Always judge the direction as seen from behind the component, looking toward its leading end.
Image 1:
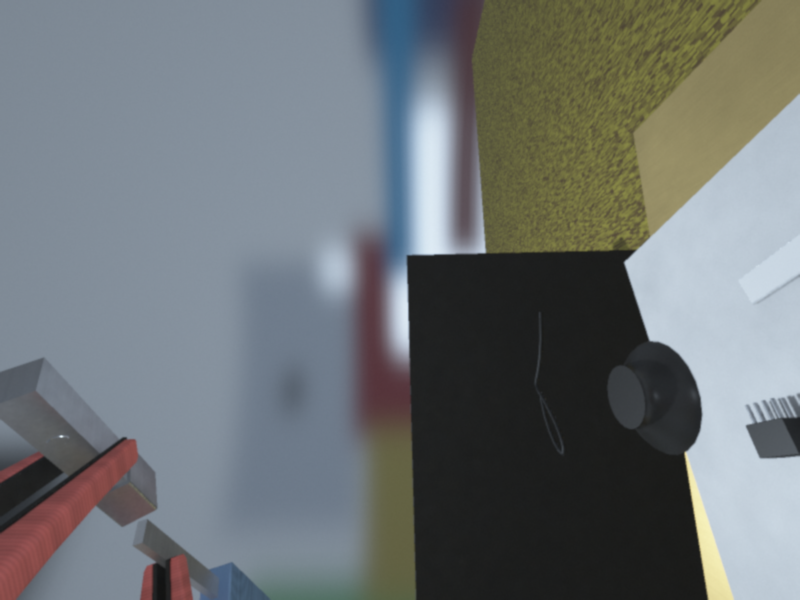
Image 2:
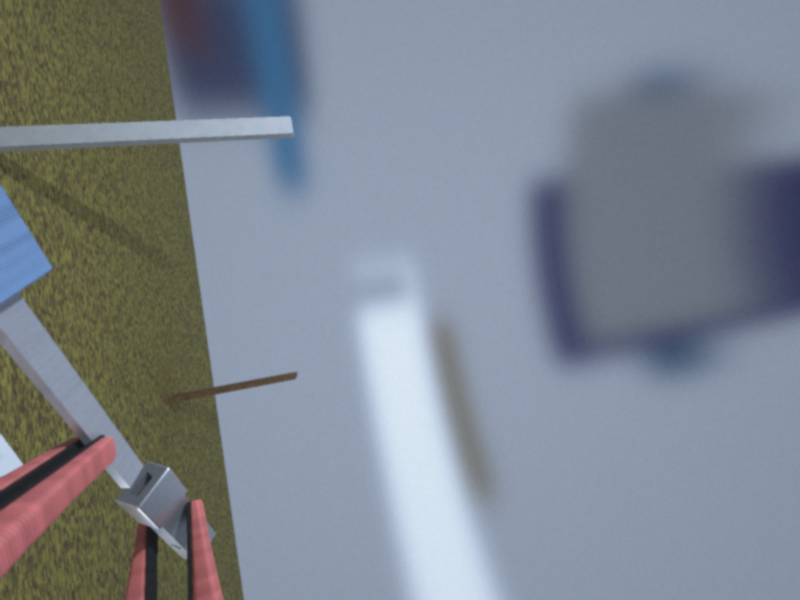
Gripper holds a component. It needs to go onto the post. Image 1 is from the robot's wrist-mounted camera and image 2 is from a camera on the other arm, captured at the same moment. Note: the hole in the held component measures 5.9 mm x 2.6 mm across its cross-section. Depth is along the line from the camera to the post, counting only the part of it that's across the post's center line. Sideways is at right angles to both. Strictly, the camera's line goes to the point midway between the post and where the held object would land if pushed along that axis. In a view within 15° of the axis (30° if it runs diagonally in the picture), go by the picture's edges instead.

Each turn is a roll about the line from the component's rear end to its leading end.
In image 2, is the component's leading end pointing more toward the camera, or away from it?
toward
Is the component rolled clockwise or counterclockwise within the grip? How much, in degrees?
31 deg counterclockwise
